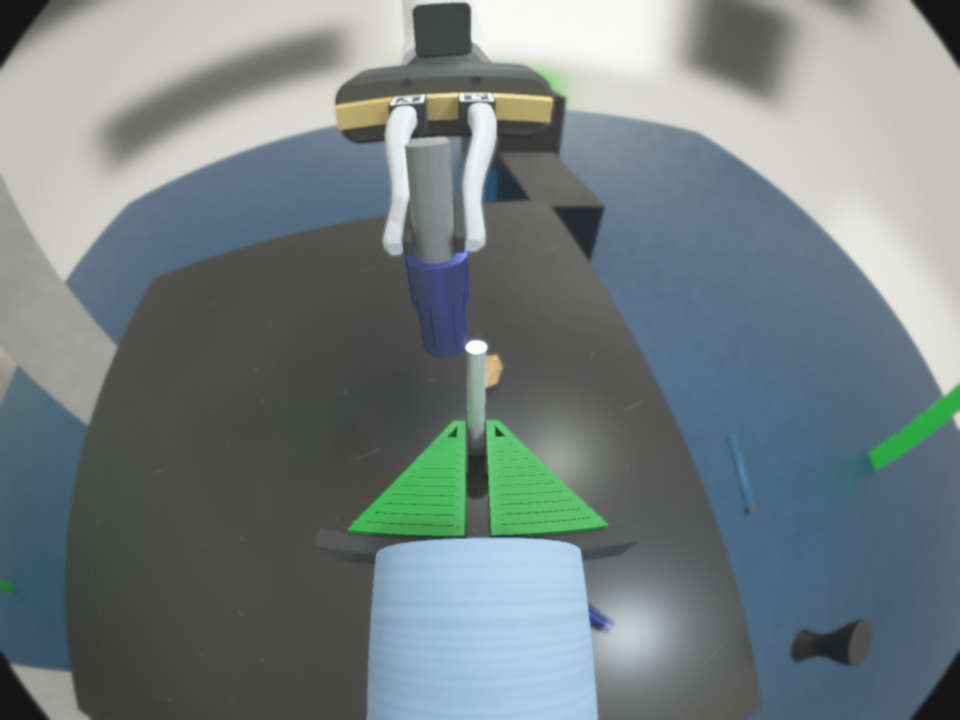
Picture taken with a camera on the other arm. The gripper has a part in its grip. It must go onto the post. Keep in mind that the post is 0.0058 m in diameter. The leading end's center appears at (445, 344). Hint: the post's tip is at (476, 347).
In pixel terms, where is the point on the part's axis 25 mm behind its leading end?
(437, 267)

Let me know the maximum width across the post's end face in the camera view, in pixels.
20

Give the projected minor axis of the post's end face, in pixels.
12

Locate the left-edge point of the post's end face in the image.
(466, 347)

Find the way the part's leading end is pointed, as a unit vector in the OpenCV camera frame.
[0.02, 0.71, 0.70]

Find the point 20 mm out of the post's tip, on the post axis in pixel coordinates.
(476, 286)

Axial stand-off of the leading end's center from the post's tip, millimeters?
1.3 mm

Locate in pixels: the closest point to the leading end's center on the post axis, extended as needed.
(476, 343)

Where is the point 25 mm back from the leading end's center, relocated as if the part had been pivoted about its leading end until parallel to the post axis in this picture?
(440, 264)

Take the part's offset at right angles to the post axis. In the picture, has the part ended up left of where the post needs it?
Yes

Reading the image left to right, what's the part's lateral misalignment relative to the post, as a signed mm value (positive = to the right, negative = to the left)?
-9.0 mm

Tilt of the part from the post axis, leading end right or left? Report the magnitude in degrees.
2° right

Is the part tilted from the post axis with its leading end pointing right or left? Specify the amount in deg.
2° right

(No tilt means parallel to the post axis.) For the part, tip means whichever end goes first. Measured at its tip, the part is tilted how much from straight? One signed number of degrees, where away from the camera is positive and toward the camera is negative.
+4°
